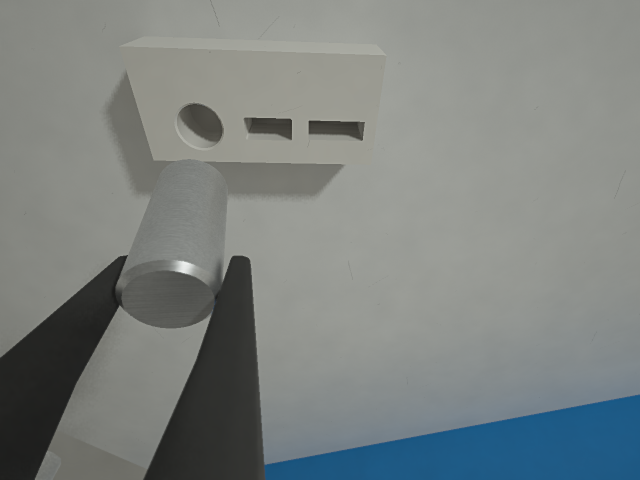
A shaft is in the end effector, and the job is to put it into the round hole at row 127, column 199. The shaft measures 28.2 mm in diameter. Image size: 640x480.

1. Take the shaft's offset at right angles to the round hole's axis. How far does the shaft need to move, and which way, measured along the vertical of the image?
5.3 mm toward the bottom
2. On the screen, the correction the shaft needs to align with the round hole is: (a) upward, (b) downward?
(b) downward
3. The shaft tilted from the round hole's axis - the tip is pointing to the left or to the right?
left
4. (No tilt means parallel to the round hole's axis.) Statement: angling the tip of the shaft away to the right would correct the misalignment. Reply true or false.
true
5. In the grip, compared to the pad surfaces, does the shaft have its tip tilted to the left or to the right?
left
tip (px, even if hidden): [194, 187]
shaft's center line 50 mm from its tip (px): [177, 266]
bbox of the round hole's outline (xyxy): [176, 104, 222, 148]
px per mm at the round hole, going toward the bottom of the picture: 1.6
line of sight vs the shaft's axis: 31°
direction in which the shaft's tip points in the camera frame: [-0.18, -0.62, 0.76]
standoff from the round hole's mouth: 85.6 mm
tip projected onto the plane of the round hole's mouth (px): [230, 119]
